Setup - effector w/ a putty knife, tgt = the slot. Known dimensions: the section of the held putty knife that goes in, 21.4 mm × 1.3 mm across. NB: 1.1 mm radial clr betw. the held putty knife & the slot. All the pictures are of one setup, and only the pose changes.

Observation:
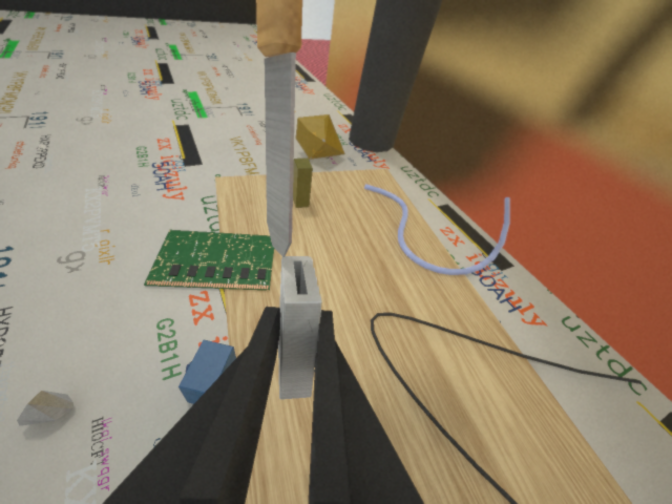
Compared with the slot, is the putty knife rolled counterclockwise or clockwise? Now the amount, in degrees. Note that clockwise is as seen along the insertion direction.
21 degrees counterclockwise
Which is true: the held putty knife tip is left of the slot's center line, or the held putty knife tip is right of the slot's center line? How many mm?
8 mm left
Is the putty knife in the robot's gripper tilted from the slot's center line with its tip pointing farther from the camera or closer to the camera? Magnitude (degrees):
1 degree closer
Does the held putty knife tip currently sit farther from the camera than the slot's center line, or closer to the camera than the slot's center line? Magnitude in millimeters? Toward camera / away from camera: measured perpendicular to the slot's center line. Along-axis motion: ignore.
10 mm farther
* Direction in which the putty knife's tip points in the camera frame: [-0.08, 0.90, 0.42]

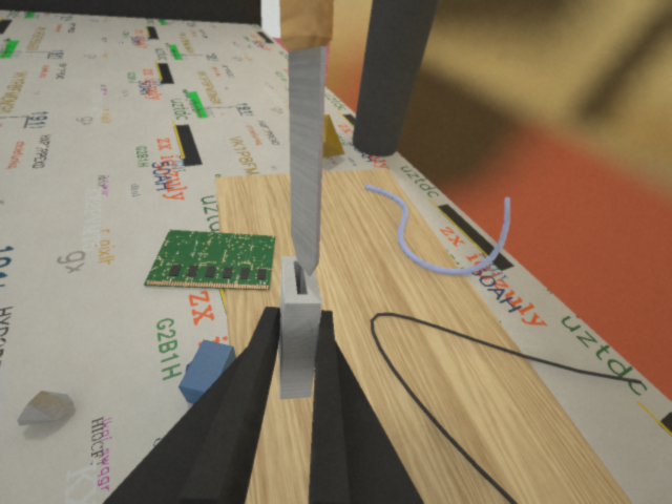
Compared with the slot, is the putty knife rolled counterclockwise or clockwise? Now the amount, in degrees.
17 degrees counterclockwise
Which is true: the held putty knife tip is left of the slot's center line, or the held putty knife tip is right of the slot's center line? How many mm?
1 mm right
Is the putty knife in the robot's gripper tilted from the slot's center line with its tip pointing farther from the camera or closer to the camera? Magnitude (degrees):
2 degrees farther
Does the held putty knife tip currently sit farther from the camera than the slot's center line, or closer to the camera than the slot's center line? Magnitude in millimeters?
4 mm closer
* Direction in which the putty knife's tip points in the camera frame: [-0.05, 0.88, 0.47]

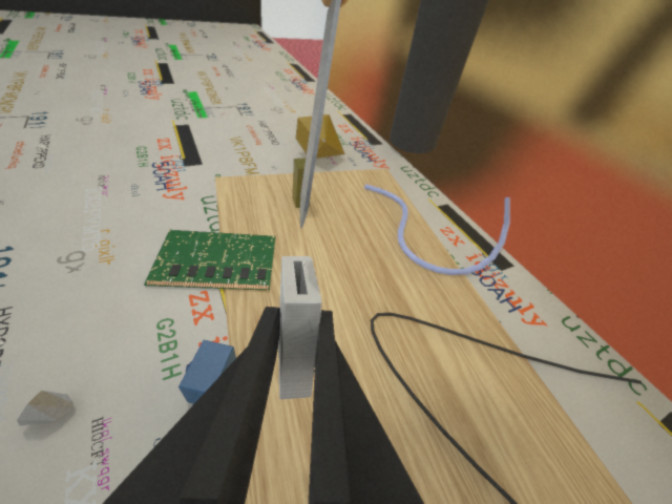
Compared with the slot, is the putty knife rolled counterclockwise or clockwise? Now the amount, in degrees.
2 degrees clockwise
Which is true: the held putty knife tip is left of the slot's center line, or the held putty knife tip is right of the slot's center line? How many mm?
1 mm left
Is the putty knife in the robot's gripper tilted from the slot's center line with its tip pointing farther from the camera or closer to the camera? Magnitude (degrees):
1 degree closer
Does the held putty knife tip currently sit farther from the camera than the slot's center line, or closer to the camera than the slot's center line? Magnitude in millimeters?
6 mm farther
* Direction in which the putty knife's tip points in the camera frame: [-0.19, 0.89, 0.41]
